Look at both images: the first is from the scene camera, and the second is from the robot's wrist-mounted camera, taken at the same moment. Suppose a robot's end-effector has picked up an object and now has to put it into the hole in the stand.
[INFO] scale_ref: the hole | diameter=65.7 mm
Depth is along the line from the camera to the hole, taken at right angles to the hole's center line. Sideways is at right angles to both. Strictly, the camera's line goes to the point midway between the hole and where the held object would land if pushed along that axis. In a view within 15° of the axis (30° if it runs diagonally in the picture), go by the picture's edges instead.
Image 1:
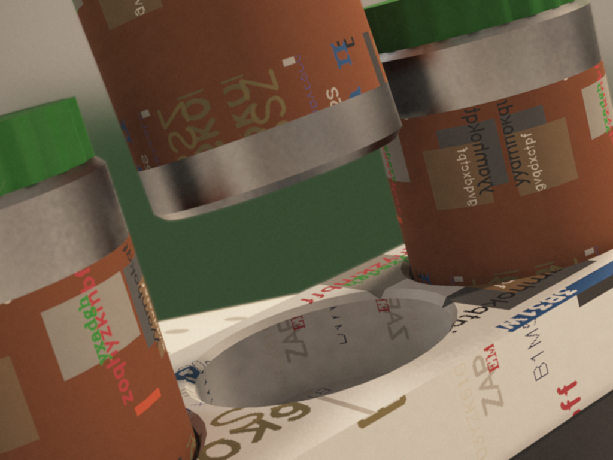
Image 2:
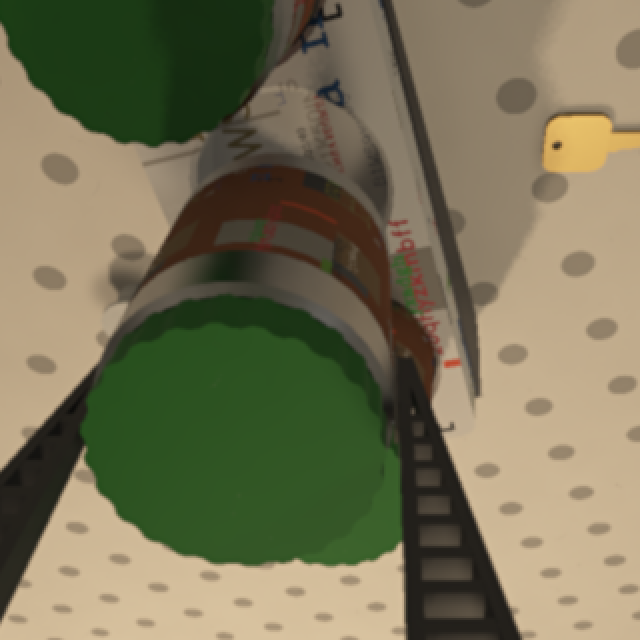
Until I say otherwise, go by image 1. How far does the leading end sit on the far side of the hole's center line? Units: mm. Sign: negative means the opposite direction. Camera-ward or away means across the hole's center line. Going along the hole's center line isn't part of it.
5.4
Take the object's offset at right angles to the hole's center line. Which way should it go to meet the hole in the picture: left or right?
Left
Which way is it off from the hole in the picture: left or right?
Right
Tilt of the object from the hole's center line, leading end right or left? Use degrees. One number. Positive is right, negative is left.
4
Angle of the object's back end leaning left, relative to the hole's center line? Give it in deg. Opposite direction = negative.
4
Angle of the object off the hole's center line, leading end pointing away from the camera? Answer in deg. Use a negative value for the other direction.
-4
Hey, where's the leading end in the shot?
[280, 176]
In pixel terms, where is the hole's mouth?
[319, 341]
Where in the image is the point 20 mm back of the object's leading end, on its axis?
[252, 98]
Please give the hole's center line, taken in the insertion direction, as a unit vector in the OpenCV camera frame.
[0.27, 0.94, 0.22]
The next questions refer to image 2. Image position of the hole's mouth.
[291, 191]
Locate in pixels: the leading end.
[283, 256]
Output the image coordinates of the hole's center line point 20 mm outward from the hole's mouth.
[280, 215]
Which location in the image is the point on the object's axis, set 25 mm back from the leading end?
[274, 293]
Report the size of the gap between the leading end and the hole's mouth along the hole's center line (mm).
41.8
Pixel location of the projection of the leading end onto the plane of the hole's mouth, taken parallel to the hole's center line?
[305, 201]
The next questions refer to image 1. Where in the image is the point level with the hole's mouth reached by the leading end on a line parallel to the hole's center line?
[325, 333]
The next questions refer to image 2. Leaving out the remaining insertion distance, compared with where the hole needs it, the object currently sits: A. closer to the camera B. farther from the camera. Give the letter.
B
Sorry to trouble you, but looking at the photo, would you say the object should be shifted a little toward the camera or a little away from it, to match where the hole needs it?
toward
